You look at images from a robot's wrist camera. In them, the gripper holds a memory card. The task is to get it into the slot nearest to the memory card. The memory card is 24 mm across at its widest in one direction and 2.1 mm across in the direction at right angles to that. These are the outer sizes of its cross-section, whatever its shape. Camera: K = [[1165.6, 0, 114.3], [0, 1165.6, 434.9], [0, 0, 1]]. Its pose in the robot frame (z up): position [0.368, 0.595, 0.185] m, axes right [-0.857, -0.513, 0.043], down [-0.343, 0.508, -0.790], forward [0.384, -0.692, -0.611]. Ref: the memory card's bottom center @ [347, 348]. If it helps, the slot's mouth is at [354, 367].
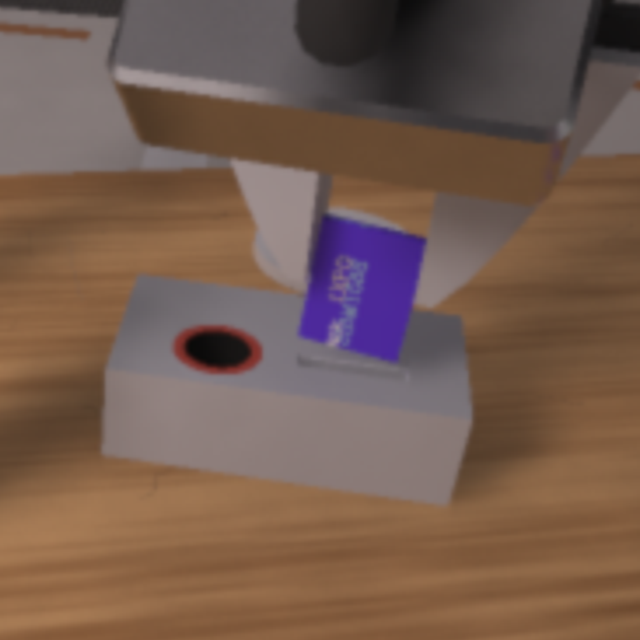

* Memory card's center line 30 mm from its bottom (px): [374, 235]
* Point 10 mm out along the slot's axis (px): [361, 333]
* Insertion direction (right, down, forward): [-0.04, 0.79, 0.61]
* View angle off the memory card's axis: 58°
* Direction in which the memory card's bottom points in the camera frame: [-0.08, 0.79, 0.61]
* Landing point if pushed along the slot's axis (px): [341, 375]

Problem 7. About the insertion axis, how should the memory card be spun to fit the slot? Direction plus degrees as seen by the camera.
CCW 11°

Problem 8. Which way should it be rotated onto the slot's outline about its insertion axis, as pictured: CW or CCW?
CCW

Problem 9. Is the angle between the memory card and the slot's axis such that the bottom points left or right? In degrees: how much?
Left, 2°

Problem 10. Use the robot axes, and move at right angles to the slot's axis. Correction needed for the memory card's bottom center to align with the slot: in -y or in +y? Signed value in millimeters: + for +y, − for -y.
-4.9

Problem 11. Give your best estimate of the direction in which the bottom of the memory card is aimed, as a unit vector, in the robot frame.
[0.03, 0.02, -1.00]

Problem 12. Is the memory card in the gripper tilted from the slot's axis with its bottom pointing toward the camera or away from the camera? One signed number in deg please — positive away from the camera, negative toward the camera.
-1

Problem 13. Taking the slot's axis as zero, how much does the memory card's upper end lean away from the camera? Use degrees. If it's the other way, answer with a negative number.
1

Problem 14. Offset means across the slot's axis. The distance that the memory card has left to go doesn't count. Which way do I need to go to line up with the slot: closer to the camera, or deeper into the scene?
Deeper into the scene.

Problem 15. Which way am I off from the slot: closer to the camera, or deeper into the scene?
Closer to the camera.
